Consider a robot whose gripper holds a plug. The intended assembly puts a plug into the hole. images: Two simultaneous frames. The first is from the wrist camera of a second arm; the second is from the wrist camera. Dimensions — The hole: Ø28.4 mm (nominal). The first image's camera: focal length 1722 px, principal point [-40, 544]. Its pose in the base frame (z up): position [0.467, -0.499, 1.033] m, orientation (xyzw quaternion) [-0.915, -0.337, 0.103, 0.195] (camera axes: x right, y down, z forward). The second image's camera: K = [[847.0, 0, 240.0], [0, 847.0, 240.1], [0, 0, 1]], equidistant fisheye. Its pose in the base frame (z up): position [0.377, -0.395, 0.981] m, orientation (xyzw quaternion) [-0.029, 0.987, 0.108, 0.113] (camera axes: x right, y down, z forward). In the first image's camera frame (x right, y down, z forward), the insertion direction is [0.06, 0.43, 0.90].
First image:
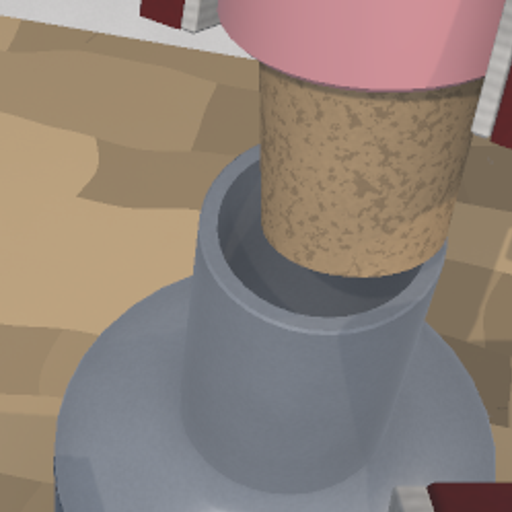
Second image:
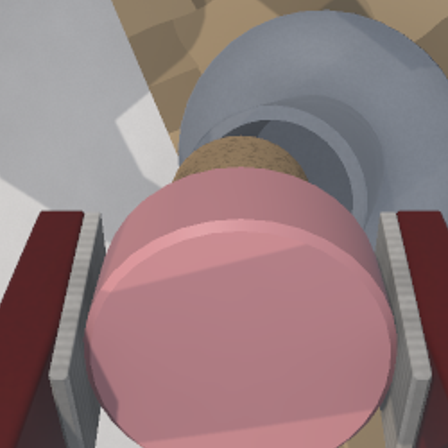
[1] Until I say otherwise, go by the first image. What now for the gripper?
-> Swing the plug's back end 6° right and 19° toward the camera, pivoting on its tip. Move the plug 3.8 mm left and 2.1 mm away from the camera. Then push it straight in.
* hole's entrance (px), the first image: [322, 228]
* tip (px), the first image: [353, 223]
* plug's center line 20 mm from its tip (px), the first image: [370, 86]
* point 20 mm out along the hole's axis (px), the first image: [344, 133]
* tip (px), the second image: [240, 202]
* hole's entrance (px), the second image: [271, 201]
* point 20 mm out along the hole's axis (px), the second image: [245, 222]
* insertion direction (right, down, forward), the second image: [0.23, -0.21, 0.95]
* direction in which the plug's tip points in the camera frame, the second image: [0.00, -0.46, 0.89]
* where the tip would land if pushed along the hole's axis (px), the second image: [247, 197]
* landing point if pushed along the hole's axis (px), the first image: [347, 246]

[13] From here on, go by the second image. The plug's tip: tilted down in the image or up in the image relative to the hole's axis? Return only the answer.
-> up

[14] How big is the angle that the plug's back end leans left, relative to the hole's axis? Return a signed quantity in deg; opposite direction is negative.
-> -13

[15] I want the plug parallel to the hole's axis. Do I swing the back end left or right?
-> left
